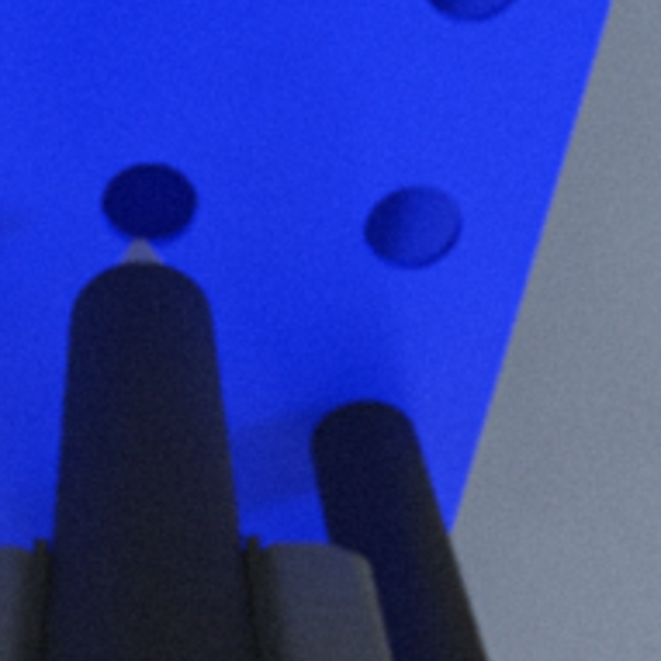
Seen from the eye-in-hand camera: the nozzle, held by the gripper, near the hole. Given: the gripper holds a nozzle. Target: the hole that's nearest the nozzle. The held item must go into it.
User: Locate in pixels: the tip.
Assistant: (139, 248)
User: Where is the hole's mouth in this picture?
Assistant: (149, 206)
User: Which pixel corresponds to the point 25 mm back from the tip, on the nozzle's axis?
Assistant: (142, 377)
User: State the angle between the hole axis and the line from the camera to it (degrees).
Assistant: 28
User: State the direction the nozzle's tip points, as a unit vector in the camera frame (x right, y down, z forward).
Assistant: [0.02, -0.45, 0.89]
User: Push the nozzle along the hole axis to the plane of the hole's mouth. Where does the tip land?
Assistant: (138, 191)
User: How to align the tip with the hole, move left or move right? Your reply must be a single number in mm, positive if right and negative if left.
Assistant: 1
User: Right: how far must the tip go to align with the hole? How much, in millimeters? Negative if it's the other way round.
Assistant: 1
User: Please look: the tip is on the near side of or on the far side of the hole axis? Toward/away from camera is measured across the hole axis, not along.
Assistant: near side
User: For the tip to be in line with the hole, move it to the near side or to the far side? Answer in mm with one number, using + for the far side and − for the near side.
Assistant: 2
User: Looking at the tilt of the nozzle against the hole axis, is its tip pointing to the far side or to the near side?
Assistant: far side
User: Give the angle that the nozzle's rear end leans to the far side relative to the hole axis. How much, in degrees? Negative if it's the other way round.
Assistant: -4
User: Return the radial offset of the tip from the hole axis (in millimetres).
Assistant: 2
